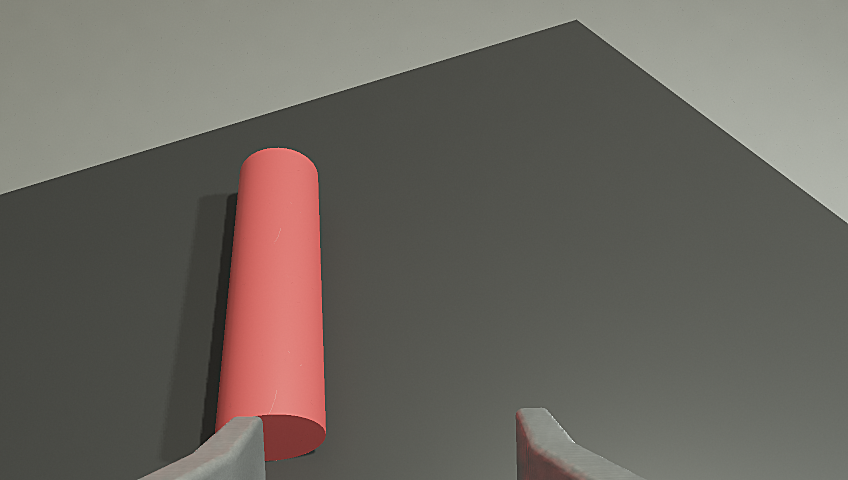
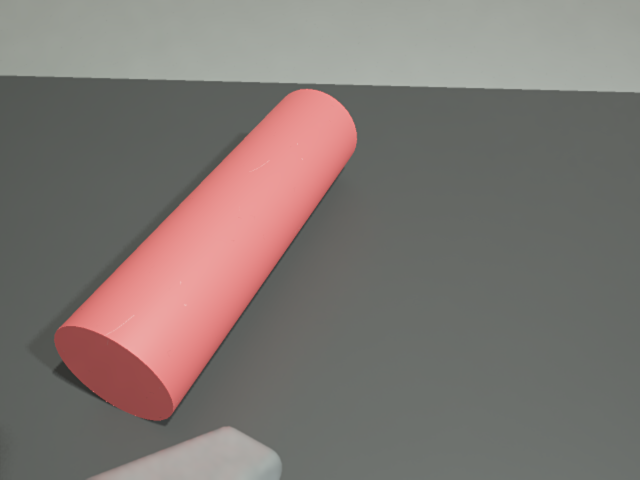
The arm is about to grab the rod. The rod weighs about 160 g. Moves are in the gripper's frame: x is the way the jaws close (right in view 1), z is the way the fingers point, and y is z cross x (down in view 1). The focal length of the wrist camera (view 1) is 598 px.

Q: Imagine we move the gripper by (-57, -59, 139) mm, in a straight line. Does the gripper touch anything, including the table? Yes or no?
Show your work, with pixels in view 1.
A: Path of the gripper's tip: (390, 452) to (277, 197)
Height above the table: 105 mm to 48 mm
Nothing is in the way.
Answer: No

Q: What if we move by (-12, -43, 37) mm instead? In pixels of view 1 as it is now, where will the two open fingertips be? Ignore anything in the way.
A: (250, 250) and (450, 244)

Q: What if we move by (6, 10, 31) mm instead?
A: (319, 442) and (523, 436)
